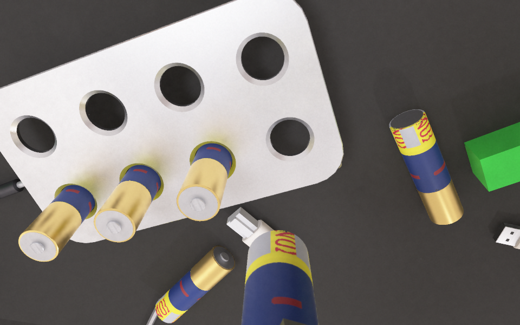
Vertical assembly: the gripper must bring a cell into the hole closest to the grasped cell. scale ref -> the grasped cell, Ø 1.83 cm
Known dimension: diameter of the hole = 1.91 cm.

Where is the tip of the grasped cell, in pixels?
(277, 255)
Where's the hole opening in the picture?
(289, 139)
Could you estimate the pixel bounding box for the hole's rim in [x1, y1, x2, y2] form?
[269, 121, 310, 157]
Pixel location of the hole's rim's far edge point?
(289, 157)
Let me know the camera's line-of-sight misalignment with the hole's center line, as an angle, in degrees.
24
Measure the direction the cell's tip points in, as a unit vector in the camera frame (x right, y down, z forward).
[0.03, -0.35, 0.94]
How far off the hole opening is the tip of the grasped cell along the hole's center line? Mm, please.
79.4 mm
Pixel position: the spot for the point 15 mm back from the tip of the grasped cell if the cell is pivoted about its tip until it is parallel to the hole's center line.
(276, 293)
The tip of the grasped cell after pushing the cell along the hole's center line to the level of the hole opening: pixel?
(281, 144)
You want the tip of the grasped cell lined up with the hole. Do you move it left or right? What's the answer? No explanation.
right
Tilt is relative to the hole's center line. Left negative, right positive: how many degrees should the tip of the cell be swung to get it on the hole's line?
2°
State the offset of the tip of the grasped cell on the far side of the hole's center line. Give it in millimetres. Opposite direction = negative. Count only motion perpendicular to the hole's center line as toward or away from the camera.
+2.4
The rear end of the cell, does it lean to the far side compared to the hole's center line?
no
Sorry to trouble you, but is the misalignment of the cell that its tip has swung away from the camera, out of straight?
Yes
